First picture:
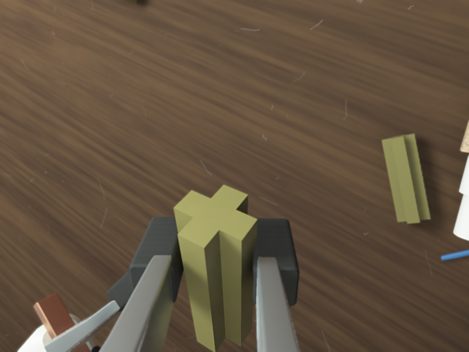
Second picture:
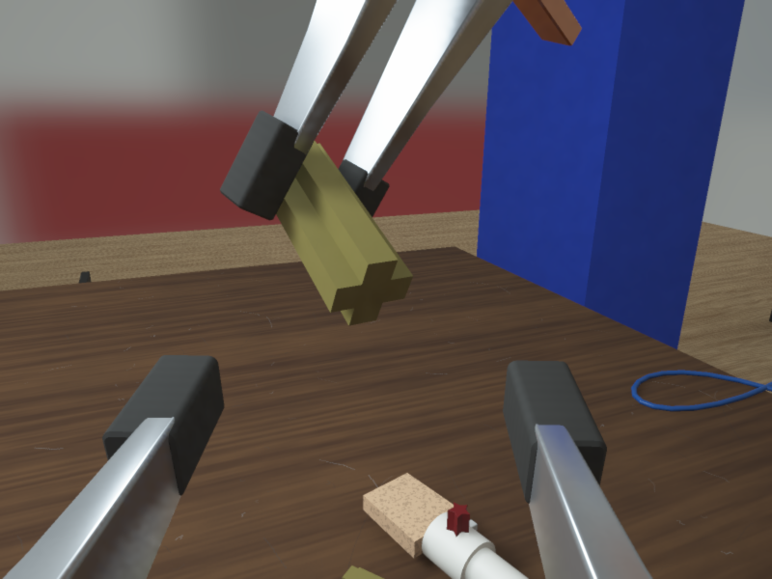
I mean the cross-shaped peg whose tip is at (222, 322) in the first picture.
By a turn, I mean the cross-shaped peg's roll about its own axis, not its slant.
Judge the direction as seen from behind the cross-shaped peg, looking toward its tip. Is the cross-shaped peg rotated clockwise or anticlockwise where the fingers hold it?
Clockwise
